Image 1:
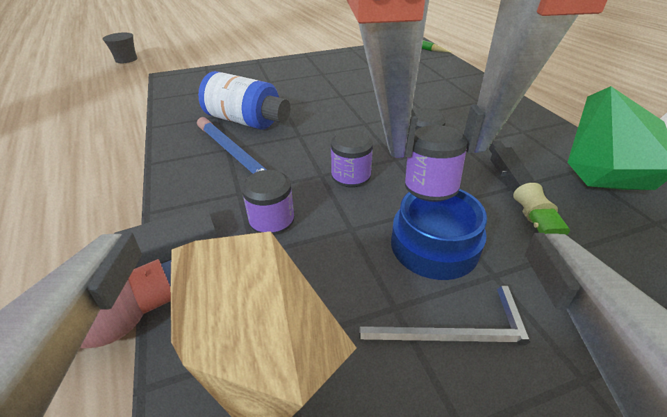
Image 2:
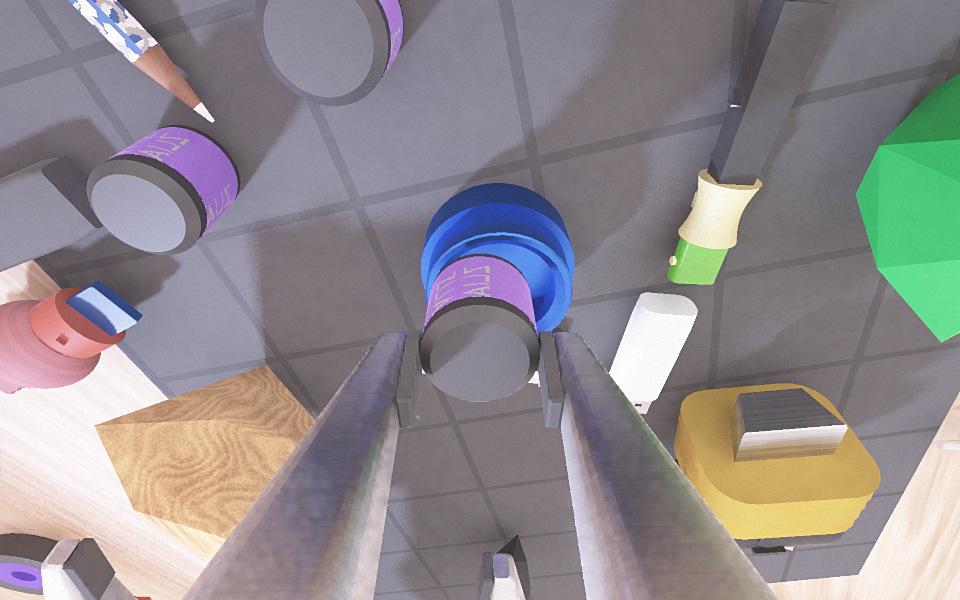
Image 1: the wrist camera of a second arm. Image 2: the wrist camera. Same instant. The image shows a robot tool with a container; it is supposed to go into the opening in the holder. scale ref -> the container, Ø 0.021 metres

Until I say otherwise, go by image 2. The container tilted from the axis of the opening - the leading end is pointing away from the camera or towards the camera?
away
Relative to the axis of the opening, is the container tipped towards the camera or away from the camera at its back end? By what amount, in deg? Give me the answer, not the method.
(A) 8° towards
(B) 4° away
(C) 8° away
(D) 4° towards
A
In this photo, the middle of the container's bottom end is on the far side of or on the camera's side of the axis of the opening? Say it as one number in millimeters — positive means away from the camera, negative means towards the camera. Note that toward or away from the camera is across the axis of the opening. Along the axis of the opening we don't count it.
-6
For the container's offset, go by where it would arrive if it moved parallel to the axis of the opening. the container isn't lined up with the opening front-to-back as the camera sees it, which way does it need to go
back, away from the camera
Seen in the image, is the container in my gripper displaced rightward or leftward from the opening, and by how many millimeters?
Leftward, 4 mm
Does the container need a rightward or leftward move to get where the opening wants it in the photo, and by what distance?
Rightward, 4 mm
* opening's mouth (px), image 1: (443, 209)
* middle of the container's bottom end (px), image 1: (431, 190)
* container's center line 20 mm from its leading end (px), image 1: (437, 144)
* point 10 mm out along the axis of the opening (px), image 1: (447, 190)
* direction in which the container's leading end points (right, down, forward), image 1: [0.03, 0.83, 0.56]
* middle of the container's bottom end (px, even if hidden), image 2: (480, 294)
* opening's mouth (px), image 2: (498, 297)
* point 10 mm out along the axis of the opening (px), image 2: (500, 326)
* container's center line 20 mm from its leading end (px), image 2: (479, 349)
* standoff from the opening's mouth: 6 mm
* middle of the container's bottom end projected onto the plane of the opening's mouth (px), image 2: (480, 278)
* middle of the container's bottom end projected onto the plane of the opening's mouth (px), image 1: (428, 201)
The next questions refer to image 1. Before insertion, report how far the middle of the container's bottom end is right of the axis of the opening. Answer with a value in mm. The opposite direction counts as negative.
-6
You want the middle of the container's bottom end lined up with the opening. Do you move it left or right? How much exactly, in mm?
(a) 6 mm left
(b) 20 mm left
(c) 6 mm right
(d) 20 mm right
c
